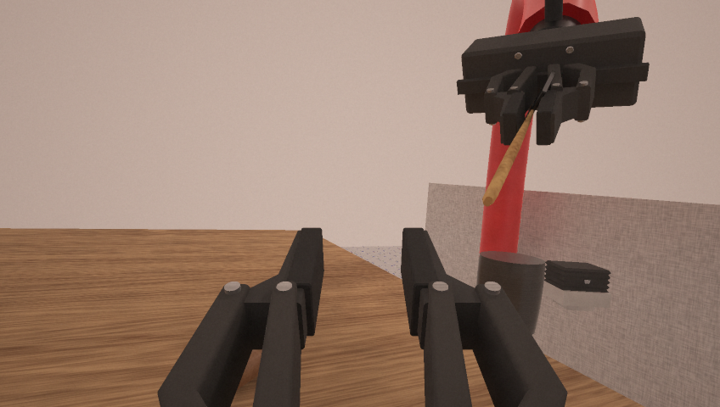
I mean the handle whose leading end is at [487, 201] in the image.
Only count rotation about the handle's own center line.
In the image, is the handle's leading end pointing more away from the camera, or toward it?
Toward
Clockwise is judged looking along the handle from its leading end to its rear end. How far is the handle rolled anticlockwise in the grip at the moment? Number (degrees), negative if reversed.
-28
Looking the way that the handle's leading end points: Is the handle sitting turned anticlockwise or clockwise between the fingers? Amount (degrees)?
28° anticlockwise
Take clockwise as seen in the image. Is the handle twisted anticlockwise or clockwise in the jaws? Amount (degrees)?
28° clockwise
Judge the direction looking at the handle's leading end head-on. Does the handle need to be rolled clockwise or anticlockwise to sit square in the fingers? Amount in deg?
28° anticlockwise
